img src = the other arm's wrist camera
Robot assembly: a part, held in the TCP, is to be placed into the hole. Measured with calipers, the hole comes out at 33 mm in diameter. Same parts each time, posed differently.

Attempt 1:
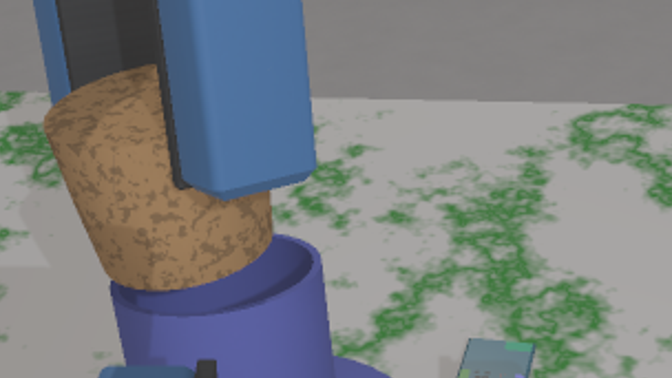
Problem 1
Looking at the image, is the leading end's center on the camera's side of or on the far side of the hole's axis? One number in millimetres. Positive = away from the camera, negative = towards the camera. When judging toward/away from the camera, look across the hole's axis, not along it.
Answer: 2.9

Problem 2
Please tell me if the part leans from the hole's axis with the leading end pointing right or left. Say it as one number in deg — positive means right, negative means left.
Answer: 4

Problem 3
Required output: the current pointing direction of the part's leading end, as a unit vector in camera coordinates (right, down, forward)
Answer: [0.14, 0.81, 0.57]

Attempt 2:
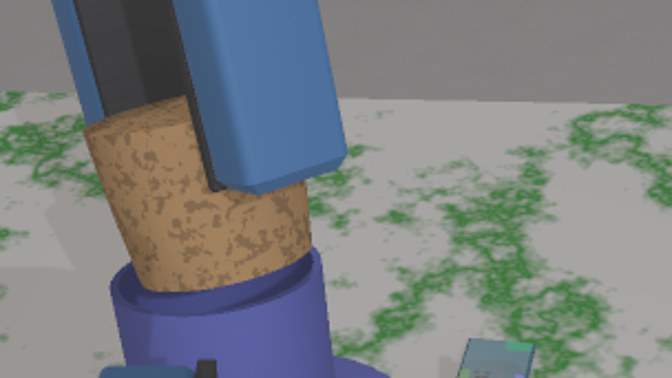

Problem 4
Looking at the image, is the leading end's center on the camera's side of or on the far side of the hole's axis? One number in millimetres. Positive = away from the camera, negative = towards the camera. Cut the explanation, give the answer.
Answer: -1.8

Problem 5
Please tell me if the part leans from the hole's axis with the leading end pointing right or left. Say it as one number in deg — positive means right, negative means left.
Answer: 5

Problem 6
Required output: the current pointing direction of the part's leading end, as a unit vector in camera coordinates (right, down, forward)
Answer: [0.19, 0.91, 0.37]

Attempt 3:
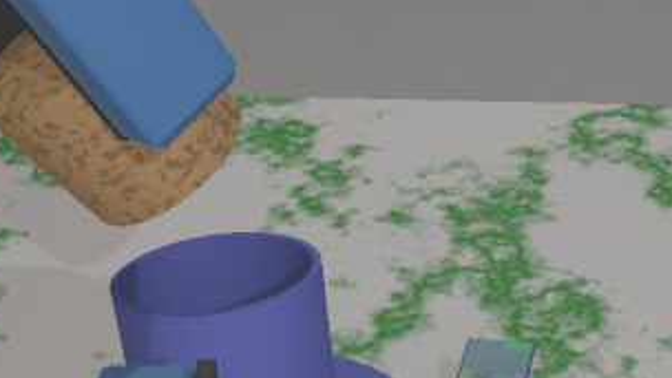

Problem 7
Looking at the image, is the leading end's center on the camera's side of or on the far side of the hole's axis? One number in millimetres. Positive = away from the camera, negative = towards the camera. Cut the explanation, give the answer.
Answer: 5.8

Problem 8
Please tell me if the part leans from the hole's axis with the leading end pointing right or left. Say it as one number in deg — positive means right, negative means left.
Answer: 27

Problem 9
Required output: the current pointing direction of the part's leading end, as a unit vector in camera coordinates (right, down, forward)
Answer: [0.49, 0.60, 0.63]

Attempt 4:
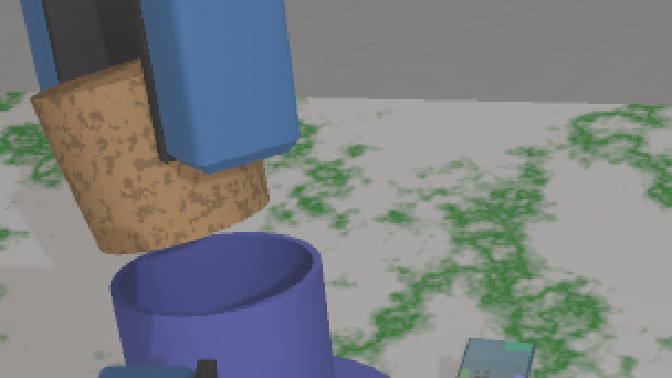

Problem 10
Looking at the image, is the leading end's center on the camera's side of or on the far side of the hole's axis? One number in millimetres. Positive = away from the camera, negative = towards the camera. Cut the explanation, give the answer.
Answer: 1.1

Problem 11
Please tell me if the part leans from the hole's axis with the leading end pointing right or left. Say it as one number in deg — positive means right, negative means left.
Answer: 8

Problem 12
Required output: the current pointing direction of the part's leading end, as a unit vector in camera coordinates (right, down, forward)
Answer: [0.25, 0.90, 0.37]
